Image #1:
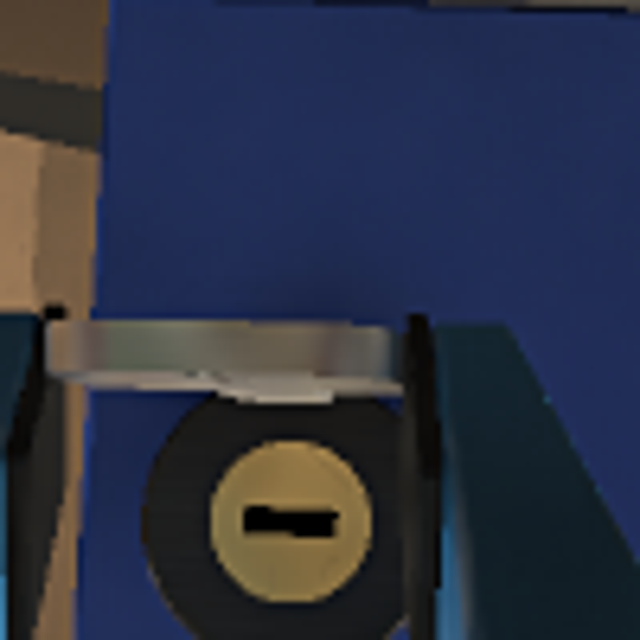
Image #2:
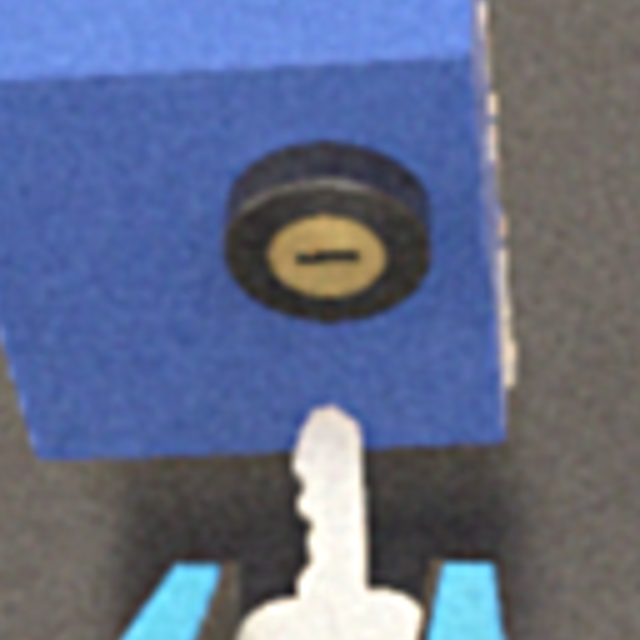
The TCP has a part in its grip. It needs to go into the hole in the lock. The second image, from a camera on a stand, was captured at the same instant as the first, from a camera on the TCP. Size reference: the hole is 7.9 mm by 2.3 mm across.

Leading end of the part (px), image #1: (295, 390)
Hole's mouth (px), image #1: (290, 522)
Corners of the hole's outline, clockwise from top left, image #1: (245, 505), (337, 510), (336, 538), (243, 533)
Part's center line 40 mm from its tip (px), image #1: (228, 357)
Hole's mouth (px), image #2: (327, 256)
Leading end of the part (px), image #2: (325, 414)
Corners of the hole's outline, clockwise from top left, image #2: (293, 251), (358, 248), (360, 261), (295, 264)
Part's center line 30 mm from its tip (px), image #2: (332, 618)
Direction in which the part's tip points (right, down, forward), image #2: [-0.04, -0.76, 0.65]
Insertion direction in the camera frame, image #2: [0.02, -0.76, 0.64]
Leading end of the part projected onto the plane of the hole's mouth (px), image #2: (329, 313)
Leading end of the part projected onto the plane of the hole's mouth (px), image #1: (305, 399)
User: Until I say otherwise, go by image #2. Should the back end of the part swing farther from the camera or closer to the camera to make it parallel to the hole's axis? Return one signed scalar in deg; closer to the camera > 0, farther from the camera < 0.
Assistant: -0.5
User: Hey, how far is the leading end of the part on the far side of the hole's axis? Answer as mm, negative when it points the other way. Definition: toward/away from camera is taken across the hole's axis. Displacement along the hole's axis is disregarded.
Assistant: 10.4
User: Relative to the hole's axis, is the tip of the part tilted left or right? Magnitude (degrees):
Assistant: Left, 3.2°
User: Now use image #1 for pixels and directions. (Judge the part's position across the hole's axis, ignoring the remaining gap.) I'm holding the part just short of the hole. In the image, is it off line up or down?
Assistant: up
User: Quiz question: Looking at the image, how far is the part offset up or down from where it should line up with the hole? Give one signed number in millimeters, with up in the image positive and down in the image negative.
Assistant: +10.3 mm
